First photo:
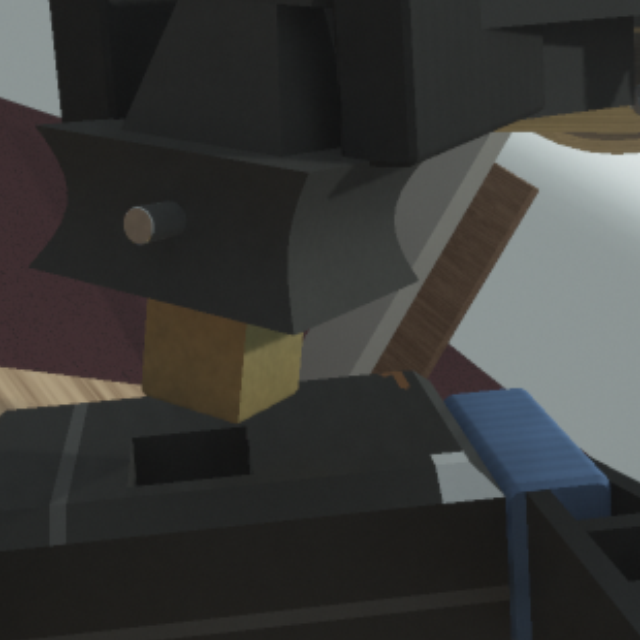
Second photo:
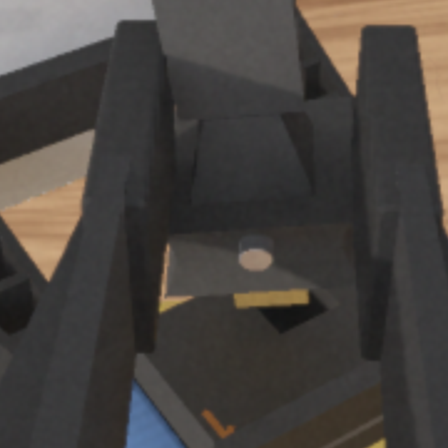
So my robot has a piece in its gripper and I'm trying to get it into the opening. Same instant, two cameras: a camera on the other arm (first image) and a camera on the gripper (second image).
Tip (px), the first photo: (220, 394)
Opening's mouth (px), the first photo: (189, 455)
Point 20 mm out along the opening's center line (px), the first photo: (169, 227)
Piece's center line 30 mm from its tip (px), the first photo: (249, 41)
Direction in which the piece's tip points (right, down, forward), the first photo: [-0.08, 0.98, 0.16]
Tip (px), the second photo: (272, 279)
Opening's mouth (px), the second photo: (289, 296)
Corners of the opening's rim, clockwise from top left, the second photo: (238, 289), (297, 261), (341, 304), (280, 334)
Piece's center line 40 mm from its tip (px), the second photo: (234, 51)
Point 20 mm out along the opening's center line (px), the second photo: (294, 188)
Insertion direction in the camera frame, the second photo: [0.01, 0.76, 0.65]
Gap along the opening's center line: 5 mm
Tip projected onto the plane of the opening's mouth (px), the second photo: (271, 305)
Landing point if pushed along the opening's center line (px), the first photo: (225, 451)
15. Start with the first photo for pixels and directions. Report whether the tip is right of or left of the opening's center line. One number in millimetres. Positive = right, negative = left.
+3
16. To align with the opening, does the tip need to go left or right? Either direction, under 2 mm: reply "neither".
Left
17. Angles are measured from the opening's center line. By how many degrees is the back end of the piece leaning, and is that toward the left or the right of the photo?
9°, toward the right.
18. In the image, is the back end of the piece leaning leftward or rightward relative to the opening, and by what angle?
Rightward, 9°
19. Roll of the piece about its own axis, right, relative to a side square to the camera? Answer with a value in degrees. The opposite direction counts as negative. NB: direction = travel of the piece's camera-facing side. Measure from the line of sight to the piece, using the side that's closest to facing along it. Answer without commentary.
-32
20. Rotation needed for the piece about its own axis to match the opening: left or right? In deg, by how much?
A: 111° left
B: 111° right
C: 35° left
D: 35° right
D
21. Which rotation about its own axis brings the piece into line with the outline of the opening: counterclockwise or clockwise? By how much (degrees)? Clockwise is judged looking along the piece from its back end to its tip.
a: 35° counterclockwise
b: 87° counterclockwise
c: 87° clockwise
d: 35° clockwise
a
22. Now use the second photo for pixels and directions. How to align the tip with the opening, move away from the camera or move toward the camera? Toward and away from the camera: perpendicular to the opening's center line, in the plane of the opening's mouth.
Away
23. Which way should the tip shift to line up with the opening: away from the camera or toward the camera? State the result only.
Away
